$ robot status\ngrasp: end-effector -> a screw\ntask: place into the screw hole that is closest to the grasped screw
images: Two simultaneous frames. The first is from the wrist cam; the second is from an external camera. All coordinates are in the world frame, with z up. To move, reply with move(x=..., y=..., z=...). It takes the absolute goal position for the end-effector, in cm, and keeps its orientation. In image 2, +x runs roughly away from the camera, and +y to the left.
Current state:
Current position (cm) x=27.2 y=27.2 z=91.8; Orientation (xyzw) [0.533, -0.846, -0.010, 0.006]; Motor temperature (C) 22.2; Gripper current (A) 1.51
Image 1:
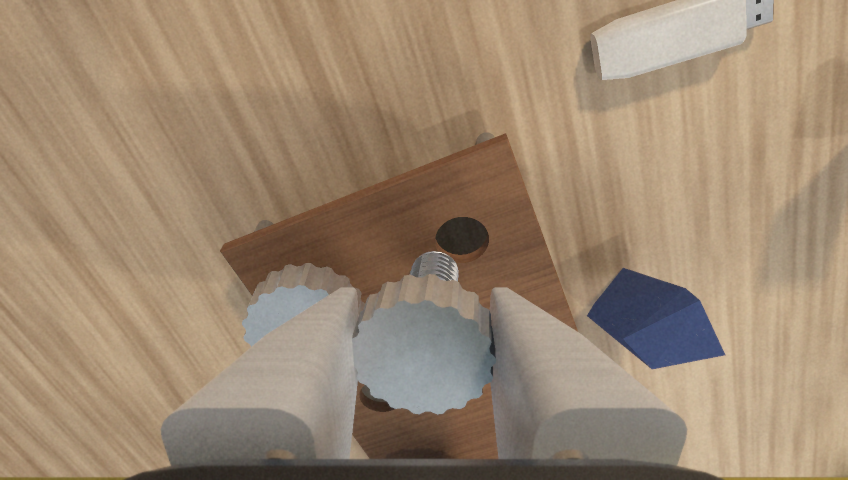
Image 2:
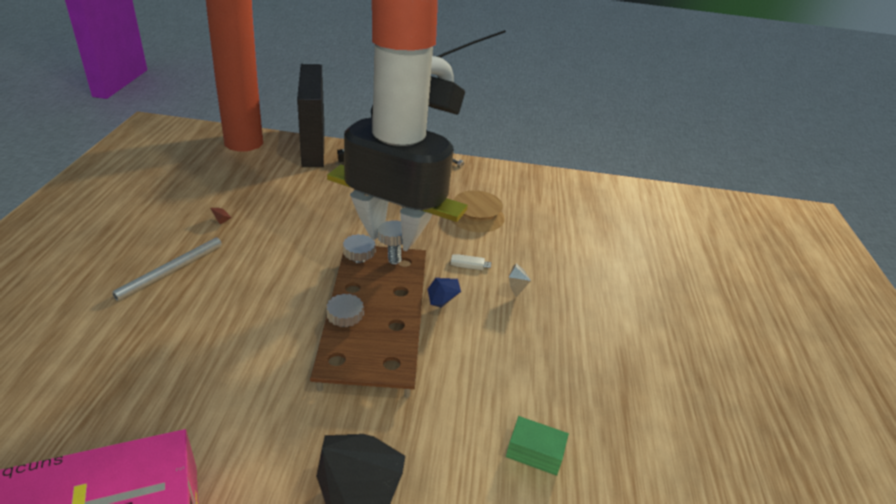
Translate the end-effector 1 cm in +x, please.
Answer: move(x=28.2, y=27.2, z=91.8)
